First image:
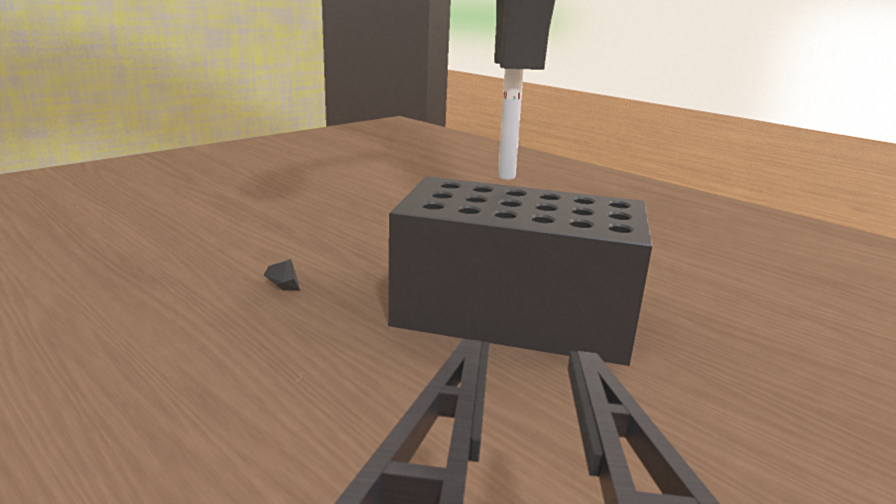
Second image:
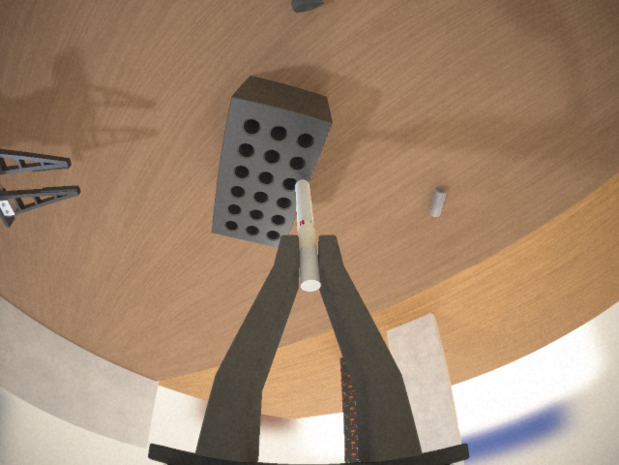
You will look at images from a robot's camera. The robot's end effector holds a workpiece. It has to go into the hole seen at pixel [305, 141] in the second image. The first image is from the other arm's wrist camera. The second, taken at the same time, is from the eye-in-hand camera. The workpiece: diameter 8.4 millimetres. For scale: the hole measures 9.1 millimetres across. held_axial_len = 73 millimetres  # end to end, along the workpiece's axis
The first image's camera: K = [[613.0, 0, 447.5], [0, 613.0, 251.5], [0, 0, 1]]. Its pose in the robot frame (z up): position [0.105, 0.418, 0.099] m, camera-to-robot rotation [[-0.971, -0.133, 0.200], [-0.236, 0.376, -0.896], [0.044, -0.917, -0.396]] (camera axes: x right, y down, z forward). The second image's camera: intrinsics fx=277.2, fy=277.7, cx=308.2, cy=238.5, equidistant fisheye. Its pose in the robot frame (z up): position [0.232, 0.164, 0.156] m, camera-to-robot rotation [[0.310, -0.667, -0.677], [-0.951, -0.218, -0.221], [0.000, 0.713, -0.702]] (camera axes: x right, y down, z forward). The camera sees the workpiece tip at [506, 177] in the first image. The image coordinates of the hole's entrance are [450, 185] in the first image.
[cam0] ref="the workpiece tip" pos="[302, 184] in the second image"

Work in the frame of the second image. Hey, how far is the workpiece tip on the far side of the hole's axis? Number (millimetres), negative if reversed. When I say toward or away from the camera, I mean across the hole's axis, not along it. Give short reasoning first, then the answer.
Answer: The second image: leading end at [302, 184], hole at [305, 141]
The first image: leading end at [506, 177], hole at [450, 185]
Let g be the gap along the axis, d the offset away from the second image's camera, and s the offset to the right in the second image
s ≈ -1.2 mm
In the second image it looks 26.0 mm out along the axis: 0.43 g + 0.9 d + 0.01 s = 26.0
In the first image it looks 4.8 mm out along the axis: 0.96 g + 0.02 d + 0.29 s = 4.8
Solving: g = 4.8 mm, d = 26.6 mm
=> 26.6
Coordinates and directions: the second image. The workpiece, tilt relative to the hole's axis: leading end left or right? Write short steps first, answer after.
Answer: Leading end at [302, 184]
50 mm back along its center line: [307, 245]
If it were straight, that would be at [300, 245]
The difference has a component of 6.8 px right
At about 2.15 px/mm, that's 6.8 / 2.15 = 3.2 mm
Its back end leans asin(3.2 / 50) = 4° that way, so its leading end points left
=> Left
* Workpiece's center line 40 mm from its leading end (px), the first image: [512, 90]
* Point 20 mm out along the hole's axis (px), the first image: [452, 143]
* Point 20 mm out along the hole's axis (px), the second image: [305, 158]
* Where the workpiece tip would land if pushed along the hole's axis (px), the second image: [302, 180]
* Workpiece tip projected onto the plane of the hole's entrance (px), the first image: [505, 187]
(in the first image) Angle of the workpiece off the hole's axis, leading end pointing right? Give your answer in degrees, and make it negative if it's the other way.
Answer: 1
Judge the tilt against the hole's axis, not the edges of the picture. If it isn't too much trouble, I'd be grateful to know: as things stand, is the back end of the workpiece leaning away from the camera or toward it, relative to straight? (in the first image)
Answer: Away
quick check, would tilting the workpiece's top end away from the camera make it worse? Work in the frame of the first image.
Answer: yes
